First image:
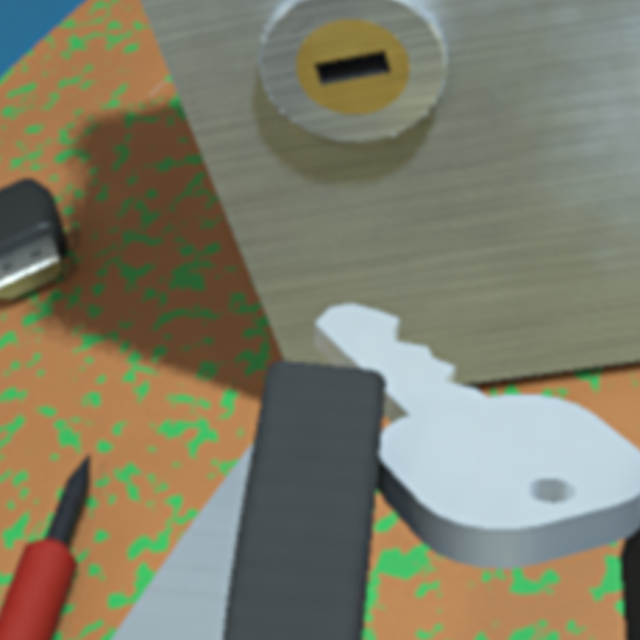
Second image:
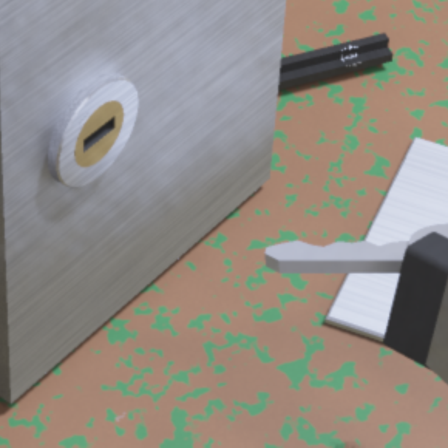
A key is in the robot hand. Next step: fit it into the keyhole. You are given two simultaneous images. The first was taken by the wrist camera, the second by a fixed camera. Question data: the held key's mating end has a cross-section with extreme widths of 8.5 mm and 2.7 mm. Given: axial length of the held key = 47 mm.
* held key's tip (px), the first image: [340, 317]
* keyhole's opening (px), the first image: [352, 67]
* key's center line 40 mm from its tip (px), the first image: [530, 491]
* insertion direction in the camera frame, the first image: [0.05, -0.74, 0.67]
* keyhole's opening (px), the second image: [99, 133]
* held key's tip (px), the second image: [266, 256]
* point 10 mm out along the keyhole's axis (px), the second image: [138, 157]
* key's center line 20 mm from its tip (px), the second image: [373, 256]
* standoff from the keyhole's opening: 41.4 mm
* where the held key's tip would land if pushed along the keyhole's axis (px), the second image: [98, 154]
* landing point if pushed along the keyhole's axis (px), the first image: [360, 101]
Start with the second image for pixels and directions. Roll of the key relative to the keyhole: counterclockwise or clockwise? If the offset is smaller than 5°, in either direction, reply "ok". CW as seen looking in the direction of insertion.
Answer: clockwise
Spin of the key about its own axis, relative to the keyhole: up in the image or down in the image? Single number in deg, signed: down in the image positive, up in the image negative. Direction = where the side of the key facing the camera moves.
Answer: -18
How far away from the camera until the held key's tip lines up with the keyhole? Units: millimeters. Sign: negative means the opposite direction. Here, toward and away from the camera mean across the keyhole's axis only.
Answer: -4.0
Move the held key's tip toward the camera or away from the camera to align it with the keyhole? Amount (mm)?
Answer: toward, 4.0 mm
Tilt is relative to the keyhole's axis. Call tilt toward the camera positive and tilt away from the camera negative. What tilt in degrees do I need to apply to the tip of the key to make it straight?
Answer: -12°
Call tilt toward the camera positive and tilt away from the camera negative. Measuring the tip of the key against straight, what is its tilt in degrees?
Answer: +12°
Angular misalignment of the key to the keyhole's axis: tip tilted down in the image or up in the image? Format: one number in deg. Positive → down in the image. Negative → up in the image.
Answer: 31
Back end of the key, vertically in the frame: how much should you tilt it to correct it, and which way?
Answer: 31°, down
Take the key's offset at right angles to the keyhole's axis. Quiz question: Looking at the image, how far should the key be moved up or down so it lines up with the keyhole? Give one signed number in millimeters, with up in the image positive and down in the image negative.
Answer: +3.5 mm
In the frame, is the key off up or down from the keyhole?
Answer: down
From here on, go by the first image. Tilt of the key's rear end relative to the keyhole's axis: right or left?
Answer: right
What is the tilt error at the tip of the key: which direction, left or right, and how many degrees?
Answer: Left, 25°
